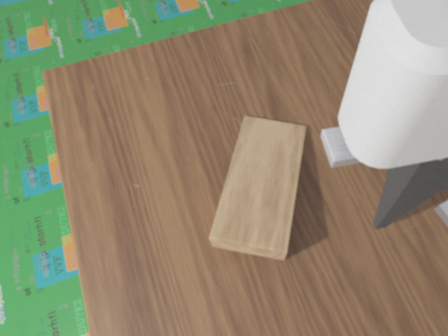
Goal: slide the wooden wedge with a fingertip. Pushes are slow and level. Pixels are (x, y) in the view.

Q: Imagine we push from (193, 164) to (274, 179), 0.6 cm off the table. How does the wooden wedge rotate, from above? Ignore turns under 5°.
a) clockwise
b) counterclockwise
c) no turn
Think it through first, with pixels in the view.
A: In the view, it goes mostly right.
The center of mass is at (259, 196).
The push's line passes above the center of mass.
Pushing right, above the center of mass, turns it clockwise.
Answer: a
